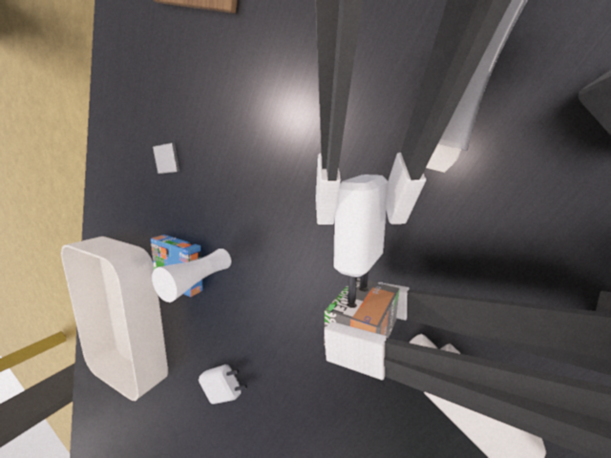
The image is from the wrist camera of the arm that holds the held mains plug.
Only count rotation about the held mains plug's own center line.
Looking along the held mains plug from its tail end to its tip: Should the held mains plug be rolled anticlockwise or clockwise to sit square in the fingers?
Anticlockwise
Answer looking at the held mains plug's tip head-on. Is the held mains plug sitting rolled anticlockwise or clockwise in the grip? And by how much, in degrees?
Anticlockwise, 32 deg
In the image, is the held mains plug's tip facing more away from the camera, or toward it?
Away
